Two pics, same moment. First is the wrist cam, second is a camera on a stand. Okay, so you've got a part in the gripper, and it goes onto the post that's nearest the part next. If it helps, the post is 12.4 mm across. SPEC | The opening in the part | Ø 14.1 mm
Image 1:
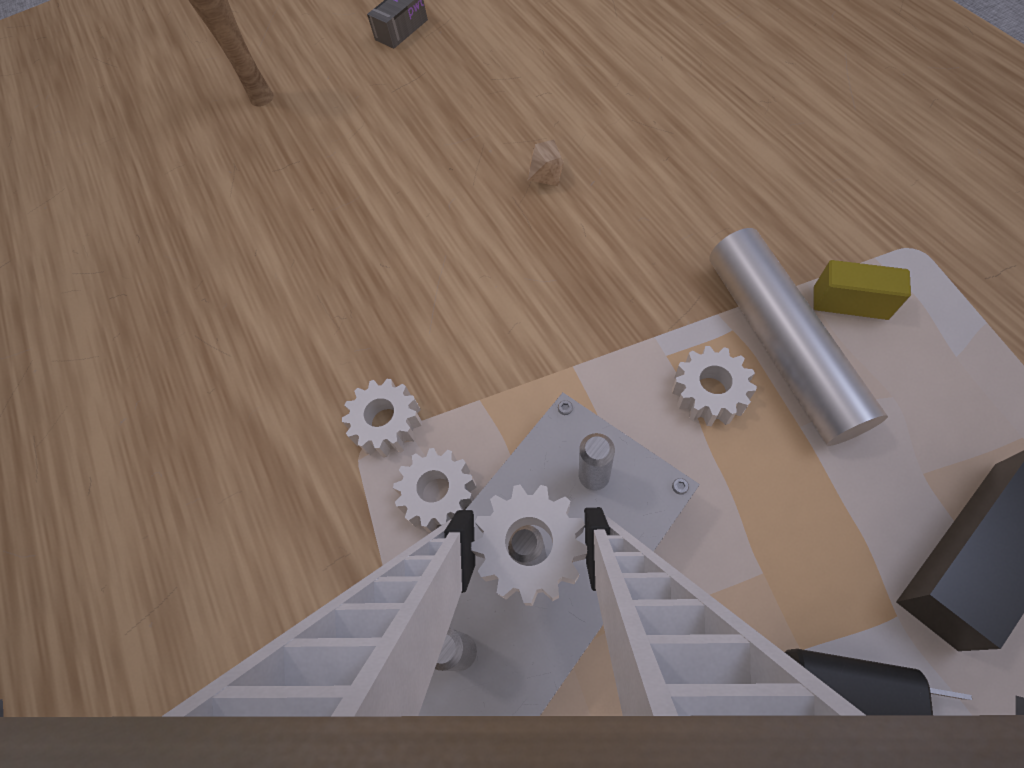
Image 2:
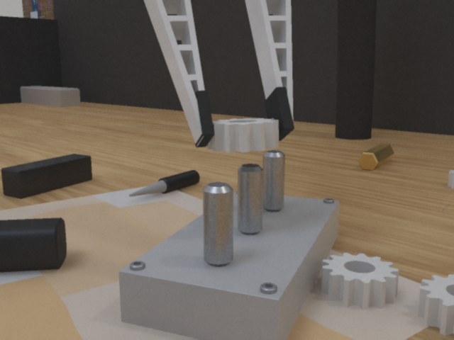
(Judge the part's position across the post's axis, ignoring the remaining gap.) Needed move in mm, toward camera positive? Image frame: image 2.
2.3 mm

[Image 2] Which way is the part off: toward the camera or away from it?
Away from the camera, 2.3 mm.

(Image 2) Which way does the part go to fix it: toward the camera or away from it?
Toward the camera, 2.3 mm.

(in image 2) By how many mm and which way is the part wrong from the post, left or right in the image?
3.5 mm left

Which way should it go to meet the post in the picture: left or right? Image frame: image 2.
Right

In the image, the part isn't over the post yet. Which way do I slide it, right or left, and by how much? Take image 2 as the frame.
Right, 3.5 mm

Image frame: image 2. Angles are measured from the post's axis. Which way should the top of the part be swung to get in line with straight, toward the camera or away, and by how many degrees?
Toward the camera, 2°

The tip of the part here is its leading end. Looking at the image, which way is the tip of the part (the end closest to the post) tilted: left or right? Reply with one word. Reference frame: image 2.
right

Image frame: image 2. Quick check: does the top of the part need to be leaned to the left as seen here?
No.
